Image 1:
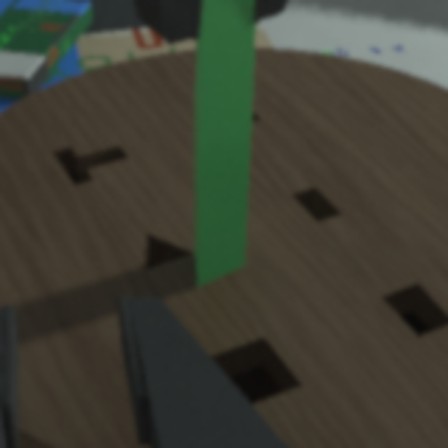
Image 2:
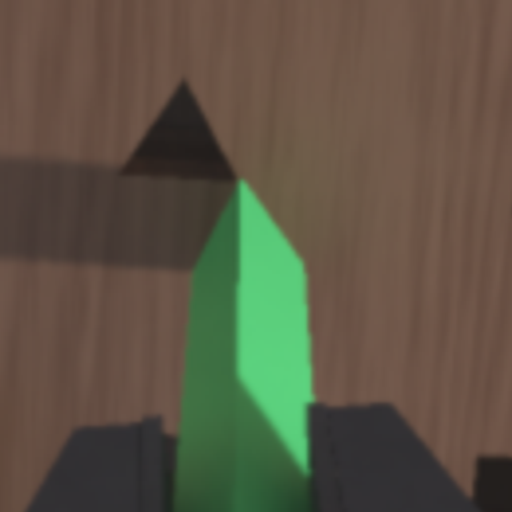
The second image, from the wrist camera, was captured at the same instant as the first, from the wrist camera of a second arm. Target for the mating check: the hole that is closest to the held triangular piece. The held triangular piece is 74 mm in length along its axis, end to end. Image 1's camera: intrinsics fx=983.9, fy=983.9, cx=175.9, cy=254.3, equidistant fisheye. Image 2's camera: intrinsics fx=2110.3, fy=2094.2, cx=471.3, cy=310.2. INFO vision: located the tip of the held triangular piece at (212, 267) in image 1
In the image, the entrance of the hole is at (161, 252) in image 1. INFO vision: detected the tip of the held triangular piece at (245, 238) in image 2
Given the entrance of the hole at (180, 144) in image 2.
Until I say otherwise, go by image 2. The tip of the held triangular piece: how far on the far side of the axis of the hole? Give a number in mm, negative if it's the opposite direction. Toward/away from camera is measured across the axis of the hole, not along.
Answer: 9.1
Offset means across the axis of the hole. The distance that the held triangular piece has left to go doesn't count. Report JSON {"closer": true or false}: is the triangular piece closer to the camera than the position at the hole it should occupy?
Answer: {"closer": false}
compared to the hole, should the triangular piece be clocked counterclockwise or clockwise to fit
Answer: clockwise
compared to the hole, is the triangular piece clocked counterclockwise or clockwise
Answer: counterclockwise
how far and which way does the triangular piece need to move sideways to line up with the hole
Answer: 6.6 mm left
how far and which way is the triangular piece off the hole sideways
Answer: 6.6 mm right
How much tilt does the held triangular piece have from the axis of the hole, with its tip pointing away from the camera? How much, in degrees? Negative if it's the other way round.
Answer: -2
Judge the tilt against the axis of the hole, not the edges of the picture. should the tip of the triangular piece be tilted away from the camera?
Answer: yes
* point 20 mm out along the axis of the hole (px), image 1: (158, 169)
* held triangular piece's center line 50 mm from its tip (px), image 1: (216, 40)
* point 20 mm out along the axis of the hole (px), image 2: (175, 200)
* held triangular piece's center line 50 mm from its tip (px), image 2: (243, 452)
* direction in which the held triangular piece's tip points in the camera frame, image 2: [-0.10, -0.36, 0.93]
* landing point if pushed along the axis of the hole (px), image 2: (245, 237)
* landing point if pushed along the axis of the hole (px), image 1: (212, 268)
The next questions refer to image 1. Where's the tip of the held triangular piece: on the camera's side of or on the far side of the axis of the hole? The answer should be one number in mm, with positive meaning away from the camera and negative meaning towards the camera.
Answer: -5.2
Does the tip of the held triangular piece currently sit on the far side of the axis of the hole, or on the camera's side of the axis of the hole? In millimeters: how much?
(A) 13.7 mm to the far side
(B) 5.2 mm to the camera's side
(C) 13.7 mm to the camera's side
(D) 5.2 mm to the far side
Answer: B
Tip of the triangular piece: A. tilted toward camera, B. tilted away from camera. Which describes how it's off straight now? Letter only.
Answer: B
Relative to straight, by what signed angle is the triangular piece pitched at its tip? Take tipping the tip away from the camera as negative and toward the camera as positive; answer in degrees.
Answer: -2°
